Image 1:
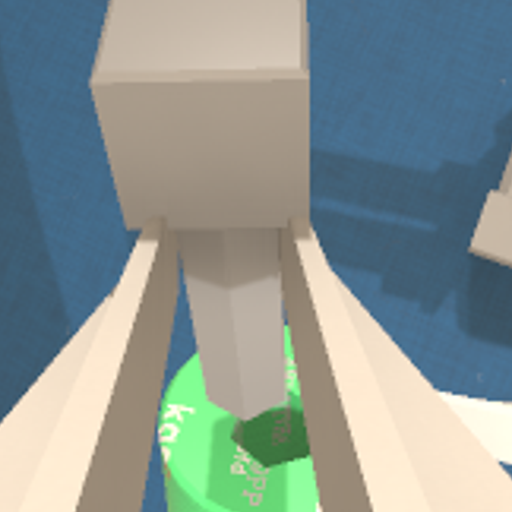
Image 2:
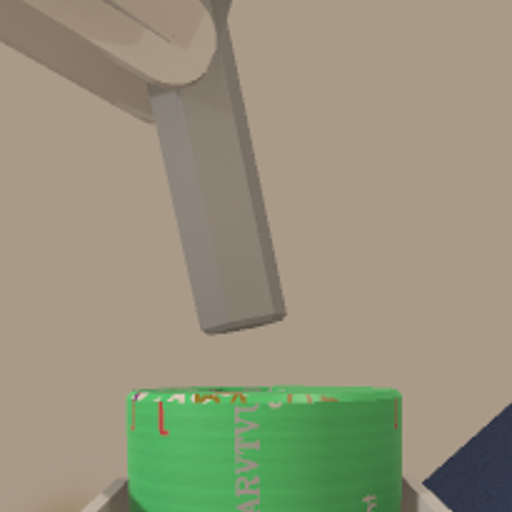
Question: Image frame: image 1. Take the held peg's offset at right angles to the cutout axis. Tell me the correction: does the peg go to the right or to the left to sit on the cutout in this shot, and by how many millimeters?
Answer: To the right, 6.7 millimeters

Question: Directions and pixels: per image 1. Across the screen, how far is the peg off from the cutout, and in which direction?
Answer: 6.7 mm to the left

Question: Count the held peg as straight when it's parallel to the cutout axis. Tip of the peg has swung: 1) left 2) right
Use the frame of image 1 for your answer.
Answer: 2

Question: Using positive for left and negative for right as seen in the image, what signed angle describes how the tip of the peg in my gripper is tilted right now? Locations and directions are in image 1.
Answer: -2.3°

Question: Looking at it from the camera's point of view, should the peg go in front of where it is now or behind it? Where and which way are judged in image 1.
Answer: front

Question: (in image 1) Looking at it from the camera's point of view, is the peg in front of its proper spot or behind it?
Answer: behind

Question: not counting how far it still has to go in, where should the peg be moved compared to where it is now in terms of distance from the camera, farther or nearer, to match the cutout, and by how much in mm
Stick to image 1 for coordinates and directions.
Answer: nearer, 1.6 mm

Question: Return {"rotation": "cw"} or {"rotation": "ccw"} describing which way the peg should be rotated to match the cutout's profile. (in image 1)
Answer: {"rotation": "cw"}

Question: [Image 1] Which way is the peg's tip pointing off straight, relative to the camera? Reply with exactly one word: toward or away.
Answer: away

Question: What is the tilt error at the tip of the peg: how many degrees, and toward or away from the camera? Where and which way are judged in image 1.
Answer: 11.1° away from the camera

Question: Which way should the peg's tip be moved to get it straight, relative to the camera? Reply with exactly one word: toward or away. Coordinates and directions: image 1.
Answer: toward
